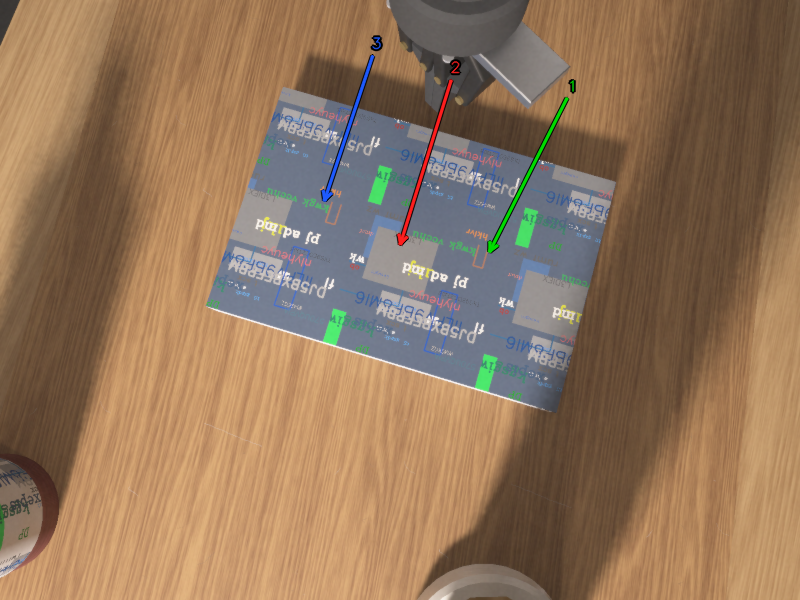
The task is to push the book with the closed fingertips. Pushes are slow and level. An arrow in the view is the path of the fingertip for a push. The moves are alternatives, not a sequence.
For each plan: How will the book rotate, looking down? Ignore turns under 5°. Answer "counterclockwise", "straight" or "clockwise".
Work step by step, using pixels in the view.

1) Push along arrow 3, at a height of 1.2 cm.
Center of mass: [413, 247]
Path: [372, 56] to [324, 199]
Looking along the push, its line passes 5.6 cm right of the center of mass.
Pushing on the right turns it counterclockwise.
Answer: counterclockwise

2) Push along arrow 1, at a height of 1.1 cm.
Center of mass: [413, 247]
Path: [566, 98] to [489, 251]
Looking along the push, its line passes 3.9 cm left of the center of mass.
Pushing on the left turns it clockwise.
Answer: clockwise
